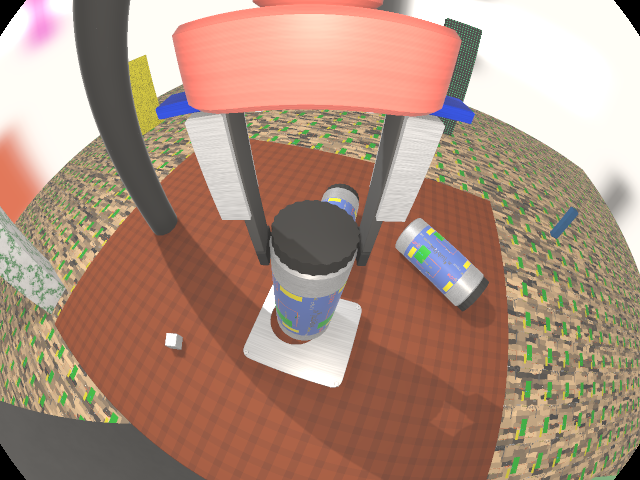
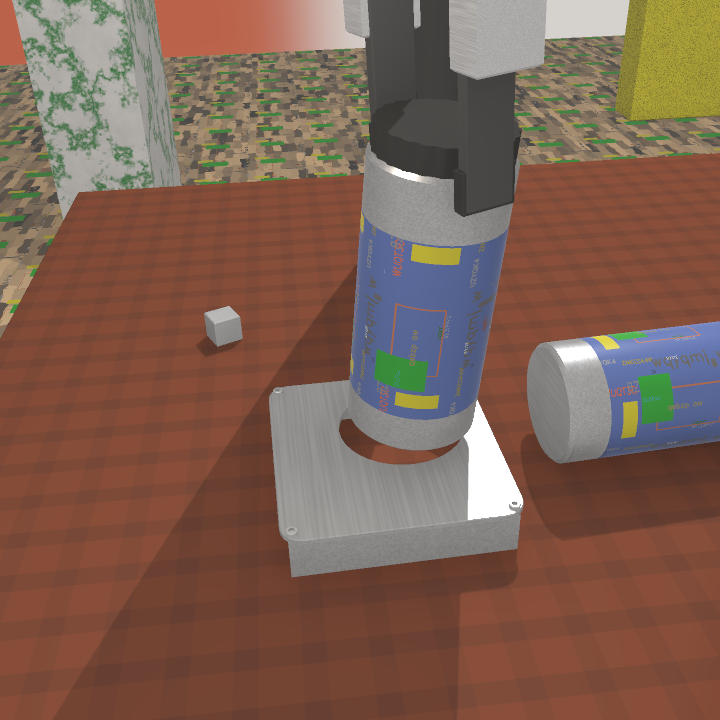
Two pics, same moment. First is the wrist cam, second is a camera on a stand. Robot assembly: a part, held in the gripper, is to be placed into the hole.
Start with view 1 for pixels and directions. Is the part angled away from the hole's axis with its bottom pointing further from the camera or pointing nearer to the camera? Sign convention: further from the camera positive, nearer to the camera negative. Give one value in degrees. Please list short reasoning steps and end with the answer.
Bottom at (303, 315)
50 mm back along its center line: (306, 296)
If it were straight, that would be at (302, 299)
The difference has a component of 2.1 px further from the camera
At about 0.91 px/mm, that's 2.1 / 0.91 = 2.3 mm
Its back end leans asin(2.3 / 50) = 3° that way, so its bottom points nearer to the camera
Answer: -3
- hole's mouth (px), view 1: (296, 319)
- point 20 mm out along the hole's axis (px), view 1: (295, 314)
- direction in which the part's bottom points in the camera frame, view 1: [-0.11, 0.66, 0.75]
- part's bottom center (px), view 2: (410, 411)
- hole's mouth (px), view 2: (401, 424)
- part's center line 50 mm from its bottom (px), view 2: (420, 328)
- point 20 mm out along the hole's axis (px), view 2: (401, 393)
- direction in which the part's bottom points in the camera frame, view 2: [-0.07, 0.82, 0.56]
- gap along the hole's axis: 14.7 mm
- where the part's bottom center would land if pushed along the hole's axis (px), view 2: (410, 434)
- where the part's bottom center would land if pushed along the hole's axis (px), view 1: (304, 319)
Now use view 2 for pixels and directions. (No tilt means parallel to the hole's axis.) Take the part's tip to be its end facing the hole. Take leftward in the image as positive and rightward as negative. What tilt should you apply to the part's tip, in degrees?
-5°
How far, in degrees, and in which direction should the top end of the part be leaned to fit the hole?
5° to the left
